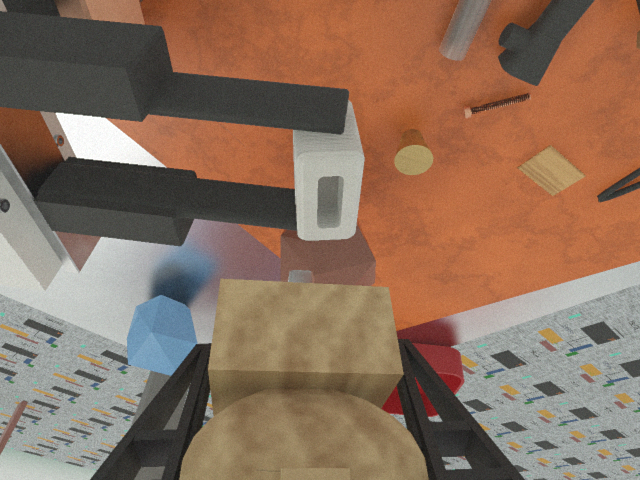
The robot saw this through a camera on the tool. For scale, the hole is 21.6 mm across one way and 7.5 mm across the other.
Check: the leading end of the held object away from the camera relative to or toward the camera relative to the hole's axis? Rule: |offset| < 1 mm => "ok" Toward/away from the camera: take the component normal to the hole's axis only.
away

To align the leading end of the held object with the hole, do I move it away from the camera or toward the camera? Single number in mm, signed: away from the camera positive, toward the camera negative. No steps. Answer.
-3

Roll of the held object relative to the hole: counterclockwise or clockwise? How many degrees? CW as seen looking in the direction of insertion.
7 degrees clockwise

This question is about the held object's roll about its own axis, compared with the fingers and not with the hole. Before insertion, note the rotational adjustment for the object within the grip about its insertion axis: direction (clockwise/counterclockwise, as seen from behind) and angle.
Counterclockwise, 7°

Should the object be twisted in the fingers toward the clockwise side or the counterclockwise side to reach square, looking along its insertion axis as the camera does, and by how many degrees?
the counterclockwise side, 7 degrees

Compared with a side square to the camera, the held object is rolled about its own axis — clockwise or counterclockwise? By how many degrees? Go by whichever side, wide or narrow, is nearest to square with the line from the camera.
6 degrees clockwise

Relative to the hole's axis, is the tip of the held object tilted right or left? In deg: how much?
2 degrees right

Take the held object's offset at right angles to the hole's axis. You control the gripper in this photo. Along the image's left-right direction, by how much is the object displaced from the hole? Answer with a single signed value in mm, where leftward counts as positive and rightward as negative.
+11 mm
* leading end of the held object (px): (297, 292)
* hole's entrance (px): (329, 203)
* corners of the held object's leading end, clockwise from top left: (289, 269), (312, 270), (304, 311), (283, 311)
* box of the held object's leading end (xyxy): [283, 269, 312, 311]
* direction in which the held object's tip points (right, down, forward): [-0.04, -0.75, 0.66]
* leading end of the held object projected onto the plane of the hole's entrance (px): (293, 214)
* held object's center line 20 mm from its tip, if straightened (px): (301, 364)
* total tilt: 2 degrees
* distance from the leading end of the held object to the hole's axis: 12 mm
